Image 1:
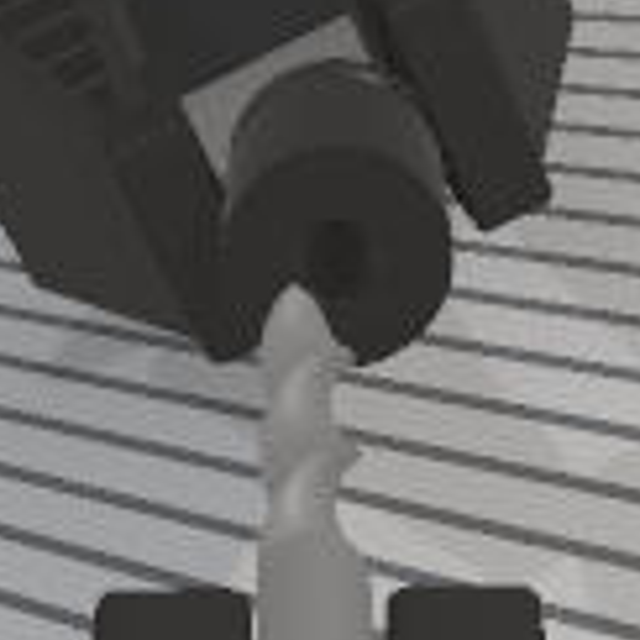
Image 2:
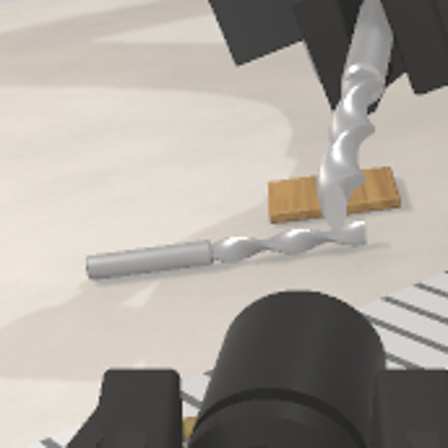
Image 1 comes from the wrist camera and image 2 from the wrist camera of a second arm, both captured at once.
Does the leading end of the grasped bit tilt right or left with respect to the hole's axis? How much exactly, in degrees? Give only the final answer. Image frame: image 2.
1° right
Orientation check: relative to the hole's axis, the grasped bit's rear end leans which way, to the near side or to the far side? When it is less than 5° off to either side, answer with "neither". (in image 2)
neither
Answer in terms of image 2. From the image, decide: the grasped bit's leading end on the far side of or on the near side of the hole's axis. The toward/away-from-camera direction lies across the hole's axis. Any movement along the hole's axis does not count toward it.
Near side
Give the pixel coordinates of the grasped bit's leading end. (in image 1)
(306, 327)
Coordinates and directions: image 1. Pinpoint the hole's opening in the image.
(337, 259)
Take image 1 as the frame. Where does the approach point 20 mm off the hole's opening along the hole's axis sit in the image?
(340, 357)
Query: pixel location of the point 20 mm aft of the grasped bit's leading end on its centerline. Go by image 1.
(309, 444)
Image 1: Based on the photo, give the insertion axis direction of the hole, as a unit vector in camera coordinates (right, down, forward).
[0.00, -0.51, 0.86]
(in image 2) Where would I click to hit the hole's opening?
(304, 363)
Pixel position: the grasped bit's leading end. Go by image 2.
(335, 206)
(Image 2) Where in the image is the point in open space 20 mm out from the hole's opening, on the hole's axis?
(326, 274)
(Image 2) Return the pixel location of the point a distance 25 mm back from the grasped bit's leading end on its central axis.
(353, 124)
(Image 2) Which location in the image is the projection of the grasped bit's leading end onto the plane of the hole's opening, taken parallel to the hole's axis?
(305, 319)
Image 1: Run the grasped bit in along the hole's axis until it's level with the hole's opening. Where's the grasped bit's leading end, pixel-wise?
(305, 197)
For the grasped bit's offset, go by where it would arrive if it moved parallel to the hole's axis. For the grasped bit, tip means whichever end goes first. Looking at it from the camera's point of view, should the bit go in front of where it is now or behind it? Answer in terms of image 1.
behind
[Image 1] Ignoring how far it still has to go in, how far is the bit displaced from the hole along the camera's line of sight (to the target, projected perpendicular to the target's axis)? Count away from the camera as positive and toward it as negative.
-5 mm
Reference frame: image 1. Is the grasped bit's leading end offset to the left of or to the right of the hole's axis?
Left
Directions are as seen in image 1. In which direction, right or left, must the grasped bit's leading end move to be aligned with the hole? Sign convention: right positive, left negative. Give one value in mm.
2
